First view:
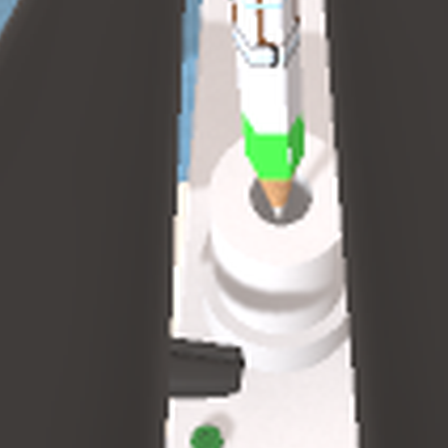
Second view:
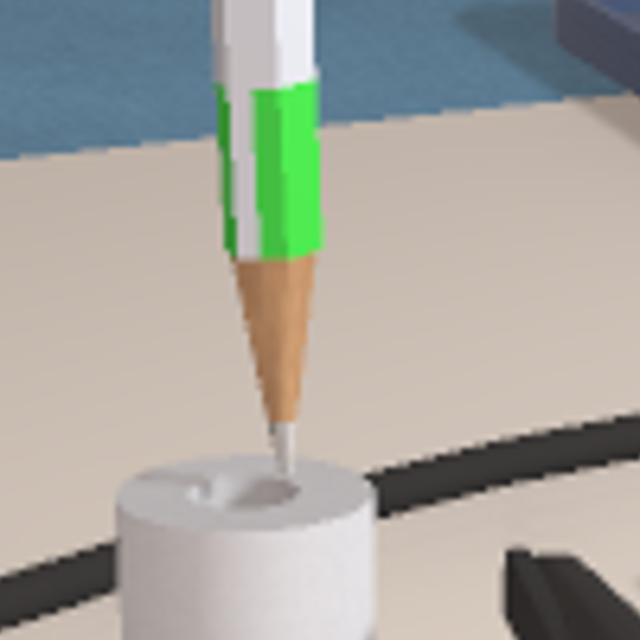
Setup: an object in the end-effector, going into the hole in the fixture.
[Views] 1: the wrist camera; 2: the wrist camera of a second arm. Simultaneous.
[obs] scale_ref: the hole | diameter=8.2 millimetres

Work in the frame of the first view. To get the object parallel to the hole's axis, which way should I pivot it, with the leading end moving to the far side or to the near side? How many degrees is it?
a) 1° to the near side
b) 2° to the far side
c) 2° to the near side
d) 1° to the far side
b
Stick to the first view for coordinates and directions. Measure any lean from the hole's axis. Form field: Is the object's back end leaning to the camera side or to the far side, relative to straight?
The back end leans 2° to the far side.
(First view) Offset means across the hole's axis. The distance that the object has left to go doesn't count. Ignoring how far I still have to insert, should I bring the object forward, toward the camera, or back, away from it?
I should bring it back.
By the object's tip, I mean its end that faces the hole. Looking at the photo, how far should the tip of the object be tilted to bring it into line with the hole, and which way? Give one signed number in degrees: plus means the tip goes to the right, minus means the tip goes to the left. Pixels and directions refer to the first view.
-2°
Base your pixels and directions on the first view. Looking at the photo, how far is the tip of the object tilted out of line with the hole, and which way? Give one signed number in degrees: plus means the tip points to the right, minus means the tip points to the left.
2°
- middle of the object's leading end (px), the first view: (279, 214)
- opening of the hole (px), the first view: (281, 195)
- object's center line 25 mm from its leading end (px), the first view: (273, 124)
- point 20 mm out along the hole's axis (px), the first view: (281, 129)
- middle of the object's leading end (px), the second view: (284, 474)
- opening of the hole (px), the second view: (243, 492)
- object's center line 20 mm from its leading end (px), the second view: (271, 205)
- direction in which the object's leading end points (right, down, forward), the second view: [0.08, 0.94, 0.34]
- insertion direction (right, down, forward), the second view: [0.05, 0.95, 0.30]
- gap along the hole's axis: 1 mm
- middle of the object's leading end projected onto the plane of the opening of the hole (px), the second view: (285, 489)
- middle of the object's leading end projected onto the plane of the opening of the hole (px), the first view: (279, 217)
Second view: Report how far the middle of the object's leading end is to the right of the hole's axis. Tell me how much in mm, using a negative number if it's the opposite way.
3
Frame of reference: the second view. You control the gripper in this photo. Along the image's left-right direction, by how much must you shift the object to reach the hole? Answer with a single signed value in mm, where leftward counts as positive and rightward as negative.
+3 mm
